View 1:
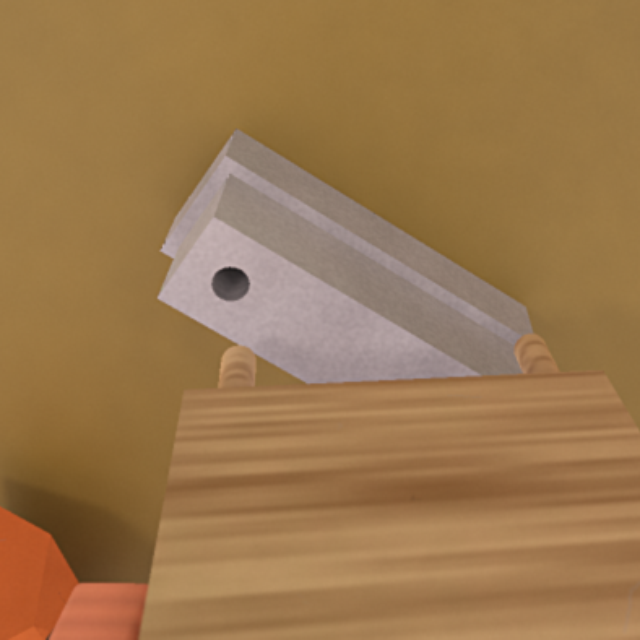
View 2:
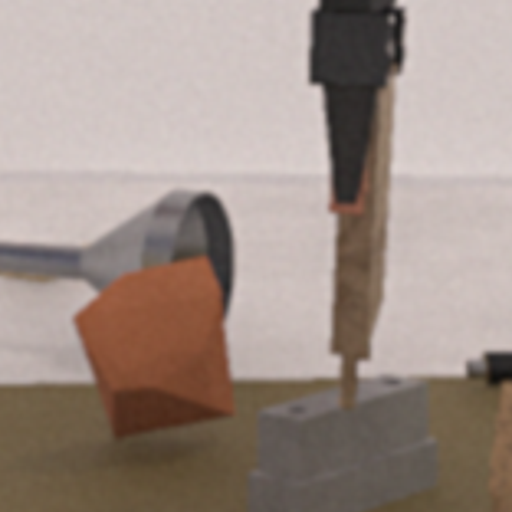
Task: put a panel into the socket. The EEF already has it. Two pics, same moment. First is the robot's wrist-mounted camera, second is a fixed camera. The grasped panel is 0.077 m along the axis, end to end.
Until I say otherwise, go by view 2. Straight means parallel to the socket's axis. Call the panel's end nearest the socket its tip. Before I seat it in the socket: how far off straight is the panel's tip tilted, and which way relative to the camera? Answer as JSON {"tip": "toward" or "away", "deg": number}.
{"tip": "away", "deg": 5.0}
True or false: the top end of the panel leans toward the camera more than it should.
True
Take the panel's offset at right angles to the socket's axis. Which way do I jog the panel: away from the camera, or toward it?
away
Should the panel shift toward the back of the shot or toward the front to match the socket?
Toward the back
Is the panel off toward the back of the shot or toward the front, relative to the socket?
Toward the front
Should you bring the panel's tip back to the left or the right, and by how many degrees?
The right, 2.6°
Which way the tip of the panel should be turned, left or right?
It should be turned to the right.
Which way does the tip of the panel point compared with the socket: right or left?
Left
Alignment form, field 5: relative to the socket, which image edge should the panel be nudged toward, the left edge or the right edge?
Left edge
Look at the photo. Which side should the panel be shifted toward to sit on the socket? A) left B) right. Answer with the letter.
A
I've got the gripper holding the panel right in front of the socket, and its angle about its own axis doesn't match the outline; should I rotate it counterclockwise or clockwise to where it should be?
Rotate it 32.7° clockwise.
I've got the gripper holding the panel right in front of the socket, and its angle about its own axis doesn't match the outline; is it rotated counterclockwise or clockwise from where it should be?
It's rotated 32.7° counterclockwise from where it should be.
